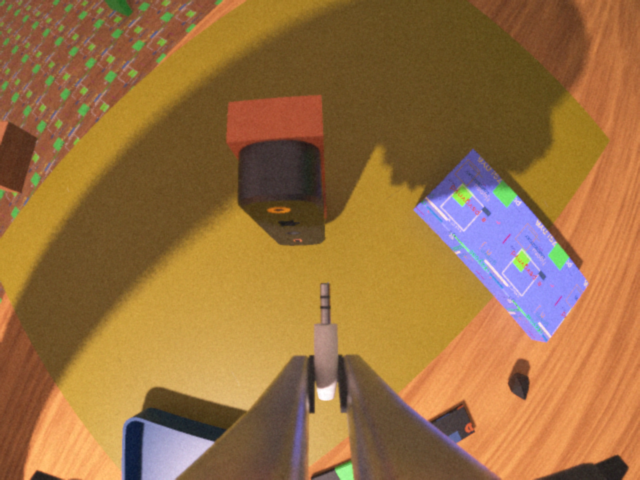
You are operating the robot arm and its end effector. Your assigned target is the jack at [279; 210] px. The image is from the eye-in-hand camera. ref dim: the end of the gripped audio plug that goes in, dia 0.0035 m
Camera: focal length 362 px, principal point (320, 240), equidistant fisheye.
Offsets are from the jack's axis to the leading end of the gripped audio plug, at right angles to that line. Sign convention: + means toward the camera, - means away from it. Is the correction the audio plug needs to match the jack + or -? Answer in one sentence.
The correction is -.
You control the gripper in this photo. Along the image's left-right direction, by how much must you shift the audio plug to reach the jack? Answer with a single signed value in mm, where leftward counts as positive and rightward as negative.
+15 mm
